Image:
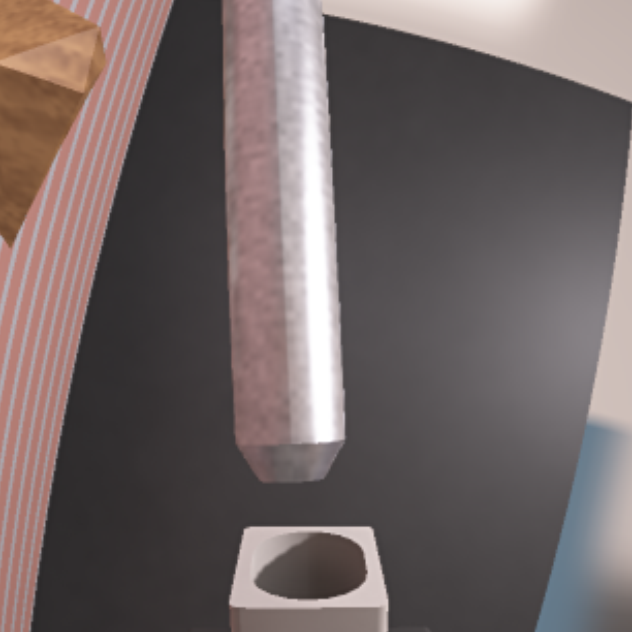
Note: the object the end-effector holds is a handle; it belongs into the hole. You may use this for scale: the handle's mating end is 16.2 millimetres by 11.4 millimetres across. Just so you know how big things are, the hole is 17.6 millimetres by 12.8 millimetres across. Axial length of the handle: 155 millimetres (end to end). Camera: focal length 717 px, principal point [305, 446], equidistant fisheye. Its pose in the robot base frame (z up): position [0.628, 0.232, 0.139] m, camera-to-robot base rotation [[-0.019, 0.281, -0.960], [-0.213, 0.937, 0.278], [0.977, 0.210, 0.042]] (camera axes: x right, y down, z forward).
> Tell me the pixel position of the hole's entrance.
[308, 562]
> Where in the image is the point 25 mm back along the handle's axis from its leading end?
[281, 246]
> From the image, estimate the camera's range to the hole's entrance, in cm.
8.0 cm
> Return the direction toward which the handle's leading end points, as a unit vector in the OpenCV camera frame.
[0.05, 1.00, 0.05]
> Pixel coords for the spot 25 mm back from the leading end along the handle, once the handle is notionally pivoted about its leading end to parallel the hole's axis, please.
[289, 239]
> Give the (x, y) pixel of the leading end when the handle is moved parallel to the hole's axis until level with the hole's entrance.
[293, 562]
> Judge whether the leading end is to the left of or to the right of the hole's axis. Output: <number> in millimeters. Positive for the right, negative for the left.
-2
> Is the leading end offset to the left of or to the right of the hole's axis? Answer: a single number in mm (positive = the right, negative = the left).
-2
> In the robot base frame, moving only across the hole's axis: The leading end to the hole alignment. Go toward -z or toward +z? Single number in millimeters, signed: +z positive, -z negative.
2
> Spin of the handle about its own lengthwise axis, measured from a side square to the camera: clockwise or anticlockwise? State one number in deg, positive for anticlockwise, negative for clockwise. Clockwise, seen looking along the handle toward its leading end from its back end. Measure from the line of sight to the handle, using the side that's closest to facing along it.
1
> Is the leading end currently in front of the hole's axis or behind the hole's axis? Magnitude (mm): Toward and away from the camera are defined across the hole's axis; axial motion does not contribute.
0 mm
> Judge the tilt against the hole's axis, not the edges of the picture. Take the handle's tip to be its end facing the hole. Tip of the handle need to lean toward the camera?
No
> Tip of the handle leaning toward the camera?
Yes
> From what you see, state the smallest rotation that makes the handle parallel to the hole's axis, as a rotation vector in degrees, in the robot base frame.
[-3, -3, 13]
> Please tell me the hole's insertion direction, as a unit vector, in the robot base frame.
[0.00, 0.98, 0.22]
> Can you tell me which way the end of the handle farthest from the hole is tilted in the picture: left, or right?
Left
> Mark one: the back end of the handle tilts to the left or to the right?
left
